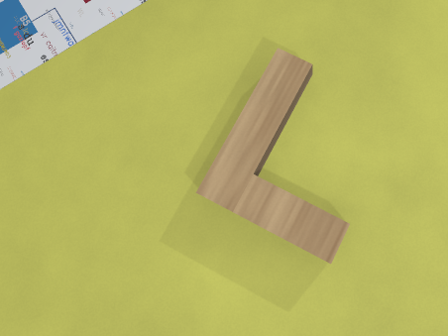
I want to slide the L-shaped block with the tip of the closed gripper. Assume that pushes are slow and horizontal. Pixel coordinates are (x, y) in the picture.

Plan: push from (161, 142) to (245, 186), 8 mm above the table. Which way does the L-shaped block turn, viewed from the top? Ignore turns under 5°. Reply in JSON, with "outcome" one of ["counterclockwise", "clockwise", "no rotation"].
{"outcome": "counterclockwise"}

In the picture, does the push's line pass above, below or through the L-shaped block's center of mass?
Below it
